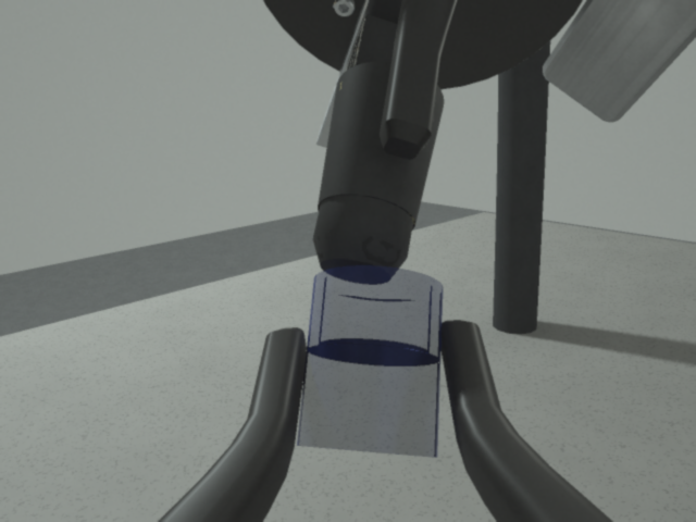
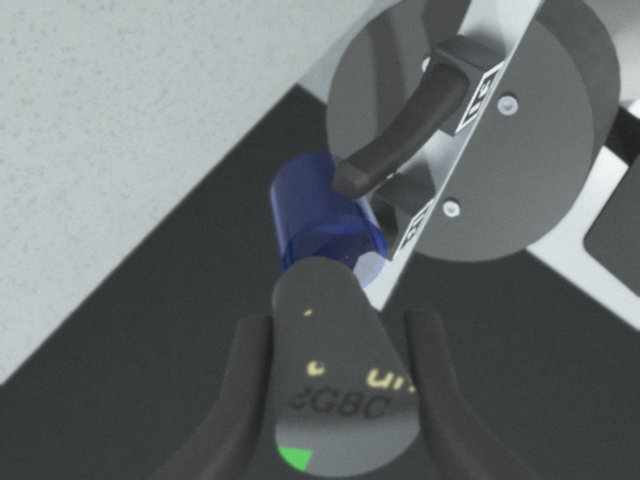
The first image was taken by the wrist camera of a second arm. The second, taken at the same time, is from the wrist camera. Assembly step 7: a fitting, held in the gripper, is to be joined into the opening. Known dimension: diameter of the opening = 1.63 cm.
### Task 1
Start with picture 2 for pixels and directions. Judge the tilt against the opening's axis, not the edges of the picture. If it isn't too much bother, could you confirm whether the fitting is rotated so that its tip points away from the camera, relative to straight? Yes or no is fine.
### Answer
Yes

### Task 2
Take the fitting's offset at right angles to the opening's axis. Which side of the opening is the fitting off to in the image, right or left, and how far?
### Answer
Left, 5.0 mm

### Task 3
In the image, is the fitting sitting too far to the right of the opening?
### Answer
No

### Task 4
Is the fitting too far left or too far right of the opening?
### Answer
left

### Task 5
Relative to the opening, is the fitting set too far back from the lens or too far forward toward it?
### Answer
Too far back from the lens, 1.9 mm.

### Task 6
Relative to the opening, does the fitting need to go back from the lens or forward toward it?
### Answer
Forward toward the lens, 1.9 mm.

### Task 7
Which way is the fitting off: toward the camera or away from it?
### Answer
Away from the camera, 1.9 mm.
